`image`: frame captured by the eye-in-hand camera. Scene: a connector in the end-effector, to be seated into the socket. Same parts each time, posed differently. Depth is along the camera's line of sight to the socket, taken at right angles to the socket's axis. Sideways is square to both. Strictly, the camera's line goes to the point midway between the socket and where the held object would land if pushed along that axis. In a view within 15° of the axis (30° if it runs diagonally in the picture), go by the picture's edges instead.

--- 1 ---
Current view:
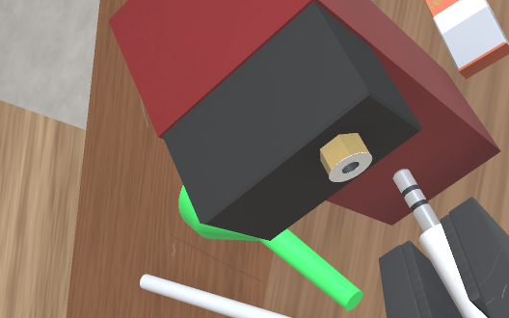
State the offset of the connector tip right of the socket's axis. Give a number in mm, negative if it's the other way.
7.9

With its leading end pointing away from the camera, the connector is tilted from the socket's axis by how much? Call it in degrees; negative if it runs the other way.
-1

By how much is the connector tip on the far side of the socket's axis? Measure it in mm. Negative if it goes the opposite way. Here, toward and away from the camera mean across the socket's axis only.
-3.1

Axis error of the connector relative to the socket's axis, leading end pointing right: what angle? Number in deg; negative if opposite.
0

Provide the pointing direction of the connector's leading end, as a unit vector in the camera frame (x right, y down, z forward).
[-0.38, -0.83, 0.41]

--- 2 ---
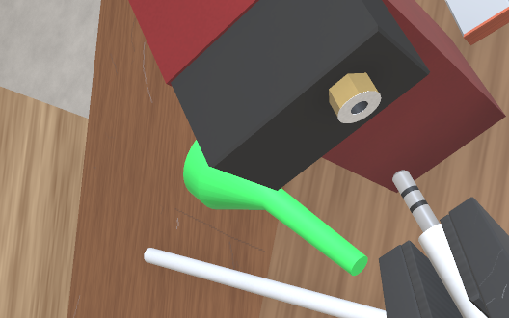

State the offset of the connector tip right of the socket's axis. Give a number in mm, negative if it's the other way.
0.0

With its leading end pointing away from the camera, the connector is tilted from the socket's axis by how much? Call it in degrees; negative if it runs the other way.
0

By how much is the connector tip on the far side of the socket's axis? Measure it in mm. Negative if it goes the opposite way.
0.0

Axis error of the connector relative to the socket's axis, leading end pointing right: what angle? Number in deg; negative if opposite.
0

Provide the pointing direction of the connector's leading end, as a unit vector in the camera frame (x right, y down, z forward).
[-0.38, -0.82, 0.43]

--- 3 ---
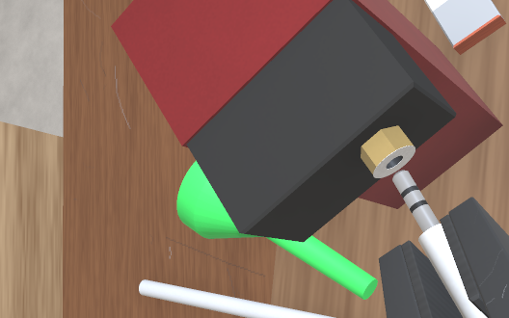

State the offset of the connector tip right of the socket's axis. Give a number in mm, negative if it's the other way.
-0.6

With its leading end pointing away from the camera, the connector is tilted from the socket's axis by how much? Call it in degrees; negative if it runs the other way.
4

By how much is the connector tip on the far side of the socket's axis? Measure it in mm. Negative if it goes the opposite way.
-0.9

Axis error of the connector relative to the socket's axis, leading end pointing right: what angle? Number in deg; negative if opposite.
5

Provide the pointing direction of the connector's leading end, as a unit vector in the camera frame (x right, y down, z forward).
[-0.38, -0.82, 0.43]

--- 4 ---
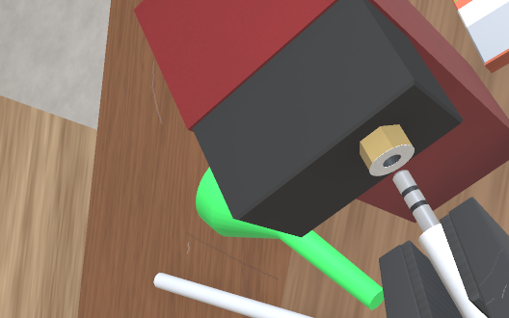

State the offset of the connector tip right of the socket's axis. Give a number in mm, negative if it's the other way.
0.0

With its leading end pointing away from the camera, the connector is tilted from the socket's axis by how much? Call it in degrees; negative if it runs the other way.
0

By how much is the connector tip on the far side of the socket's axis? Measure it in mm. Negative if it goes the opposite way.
0.0

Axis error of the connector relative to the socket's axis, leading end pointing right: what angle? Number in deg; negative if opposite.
0

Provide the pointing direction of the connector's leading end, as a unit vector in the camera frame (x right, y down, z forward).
[-0.38, -0.82, 0.43]

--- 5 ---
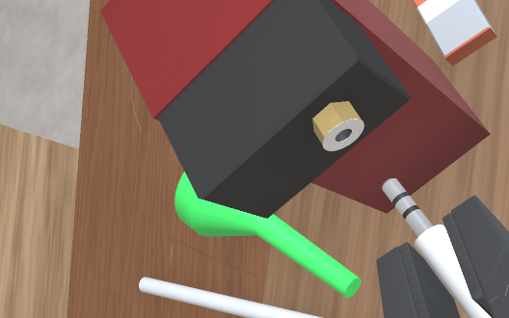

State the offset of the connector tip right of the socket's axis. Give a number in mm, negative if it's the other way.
2.3

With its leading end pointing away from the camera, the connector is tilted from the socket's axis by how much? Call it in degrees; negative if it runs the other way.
1

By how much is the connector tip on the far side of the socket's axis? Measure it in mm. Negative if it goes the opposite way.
-2.0

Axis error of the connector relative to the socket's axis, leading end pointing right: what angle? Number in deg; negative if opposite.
-4

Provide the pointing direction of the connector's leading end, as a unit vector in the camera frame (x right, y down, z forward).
[-0.46, -0.75, 0.48]

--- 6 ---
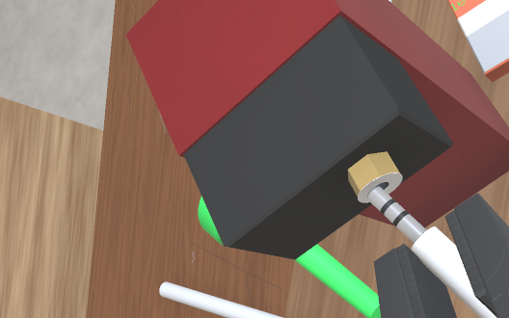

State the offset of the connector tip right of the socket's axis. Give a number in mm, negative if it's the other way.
-1.7

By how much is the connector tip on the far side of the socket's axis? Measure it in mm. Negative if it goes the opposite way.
-1.5

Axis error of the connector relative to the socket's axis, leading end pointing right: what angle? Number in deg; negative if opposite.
-16

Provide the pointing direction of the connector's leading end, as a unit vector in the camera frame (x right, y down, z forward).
[-0.62, -0.67, 0.41]
